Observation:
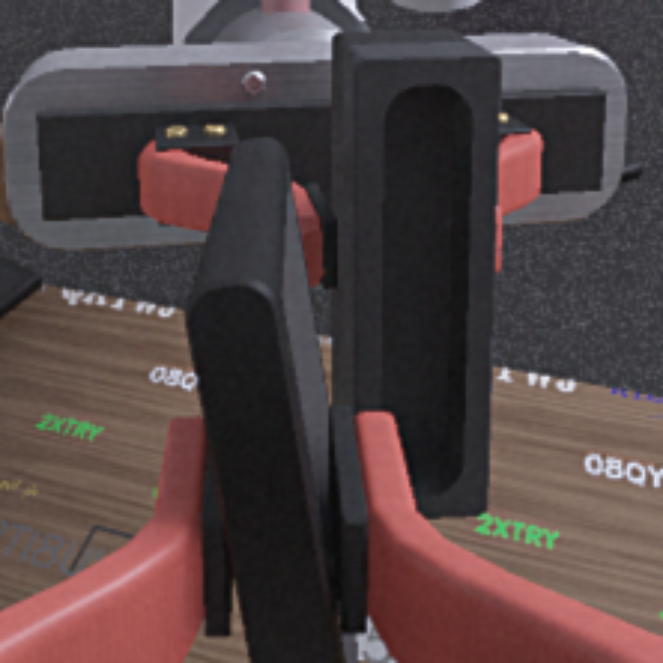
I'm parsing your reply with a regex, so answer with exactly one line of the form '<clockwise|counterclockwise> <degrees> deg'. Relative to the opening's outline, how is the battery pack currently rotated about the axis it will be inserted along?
counterclockwise 9 deg

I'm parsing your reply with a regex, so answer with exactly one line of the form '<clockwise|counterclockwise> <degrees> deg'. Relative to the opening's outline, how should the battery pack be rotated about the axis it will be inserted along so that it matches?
clockwise 9 deg

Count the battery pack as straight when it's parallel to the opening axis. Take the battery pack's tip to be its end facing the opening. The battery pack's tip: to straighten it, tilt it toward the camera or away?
Toward, by 4°.

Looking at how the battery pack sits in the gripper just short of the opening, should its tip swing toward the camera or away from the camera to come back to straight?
Its tip should swing 4° toward the camera.

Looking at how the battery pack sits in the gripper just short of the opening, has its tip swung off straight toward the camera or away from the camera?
Its tip has swung 4° away from the camera.

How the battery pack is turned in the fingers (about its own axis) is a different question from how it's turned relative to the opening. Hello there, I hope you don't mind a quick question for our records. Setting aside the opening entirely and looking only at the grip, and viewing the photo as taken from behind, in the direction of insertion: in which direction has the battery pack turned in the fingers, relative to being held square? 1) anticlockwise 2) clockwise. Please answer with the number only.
1

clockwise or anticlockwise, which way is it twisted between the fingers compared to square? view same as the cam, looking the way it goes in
anticlockwise

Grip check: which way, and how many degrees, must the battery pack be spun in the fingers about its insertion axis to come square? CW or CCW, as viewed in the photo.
CW 9°

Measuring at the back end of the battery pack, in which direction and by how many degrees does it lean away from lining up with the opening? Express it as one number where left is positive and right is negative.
+5°

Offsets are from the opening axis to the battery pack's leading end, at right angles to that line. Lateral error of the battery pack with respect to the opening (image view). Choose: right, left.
Left

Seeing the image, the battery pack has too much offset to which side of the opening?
The left

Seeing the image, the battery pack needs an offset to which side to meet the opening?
The right
